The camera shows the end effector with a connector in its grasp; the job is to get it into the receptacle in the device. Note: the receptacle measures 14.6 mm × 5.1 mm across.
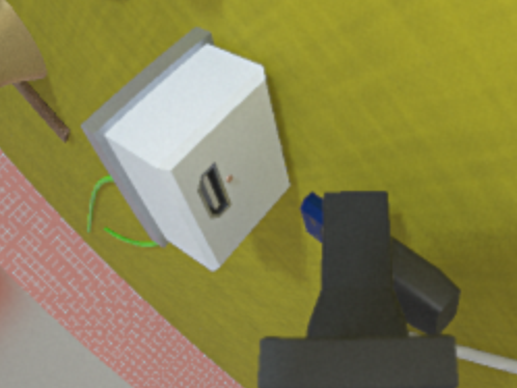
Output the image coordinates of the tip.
(309, 214)
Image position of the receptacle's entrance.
(213, 194)
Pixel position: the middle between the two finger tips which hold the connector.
(356, 232)
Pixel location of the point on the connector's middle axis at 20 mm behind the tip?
(371, 260)
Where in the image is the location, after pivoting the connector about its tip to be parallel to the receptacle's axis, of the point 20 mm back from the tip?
(380, 252)
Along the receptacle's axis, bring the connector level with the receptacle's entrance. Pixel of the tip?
(259, 186)
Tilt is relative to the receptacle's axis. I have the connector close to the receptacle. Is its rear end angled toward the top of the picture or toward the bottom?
Bottom
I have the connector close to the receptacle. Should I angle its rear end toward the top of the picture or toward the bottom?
Top
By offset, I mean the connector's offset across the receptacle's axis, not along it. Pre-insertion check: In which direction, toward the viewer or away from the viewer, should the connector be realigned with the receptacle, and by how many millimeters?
Toward the viewer, 16.2 mm
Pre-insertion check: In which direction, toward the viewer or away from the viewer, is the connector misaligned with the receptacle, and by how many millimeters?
Away from the viewer, 16.2 mm
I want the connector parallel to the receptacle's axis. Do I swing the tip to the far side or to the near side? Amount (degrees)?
near side, 6°
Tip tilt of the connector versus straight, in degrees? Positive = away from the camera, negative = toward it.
+6°
